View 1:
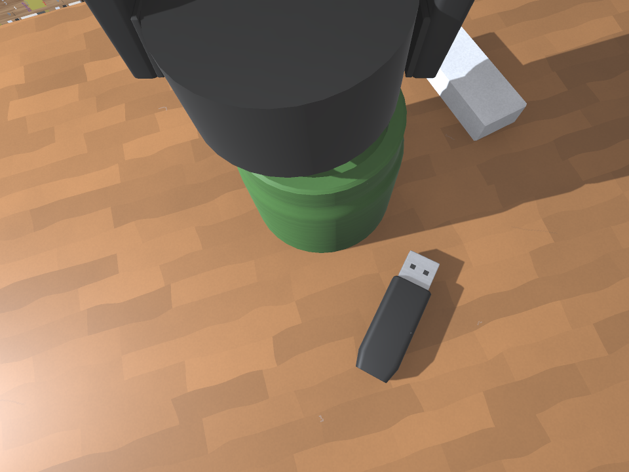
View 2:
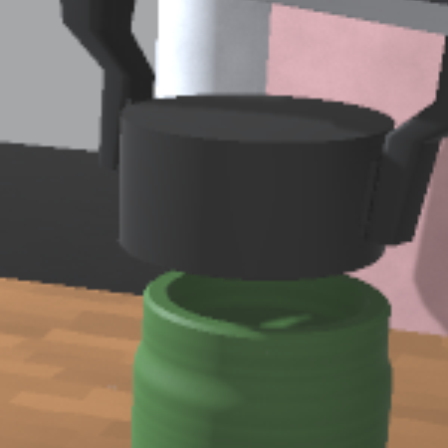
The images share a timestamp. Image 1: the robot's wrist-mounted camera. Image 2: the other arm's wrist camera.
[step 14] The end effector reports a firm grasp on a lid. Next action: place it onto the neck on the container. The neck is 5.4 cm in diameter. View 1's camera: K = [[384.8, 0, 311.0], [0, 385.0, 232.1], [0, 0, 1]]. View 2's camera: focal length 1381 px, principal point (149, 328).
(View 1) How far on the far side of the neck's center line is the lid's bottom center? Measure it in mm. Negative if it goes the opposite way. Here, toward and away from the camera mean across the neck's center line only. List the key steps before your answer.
View 1: bottom at (292, 83), neck at (315, 110)
View 2: bottom at (251, 242), neck at (266, 294)
Let g be the gap along the axis, d the offset away from view 1's camera, and s the offset to the right in view 1
s ≈ -5.6 mm
In view 1 it looks 7.8 mm out along the axis: 0.59 g + 0.8 d + 0.03 s = 7.8
In view 2 it looks 11.0 mm out along the axis: 0.95 g + 0.27 d - 0.12 s = 11.0
Solving: g = 10.2 mm, d = 2.5 mm
Answer: 2.5
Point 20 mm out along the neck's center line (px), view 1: (311, 61)
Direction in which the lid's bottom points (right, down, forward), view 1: [0.07, 0.32, 0.94]
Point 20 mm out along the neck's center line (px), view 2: (271, 204)
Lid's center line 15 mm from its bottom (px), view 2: (254, 175)
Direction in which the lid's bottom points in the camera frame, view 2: [-0.02, 0.95, 0.32]
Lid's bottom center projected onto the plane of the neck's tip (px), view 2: (248, 287)
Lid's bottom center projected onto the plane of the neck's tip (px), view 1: (296, 106)

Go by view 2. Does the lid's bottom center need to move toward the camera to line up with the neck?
Yes

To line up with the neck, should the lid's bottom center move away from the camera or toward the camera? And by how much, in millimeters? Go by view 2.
4.5 mm toward
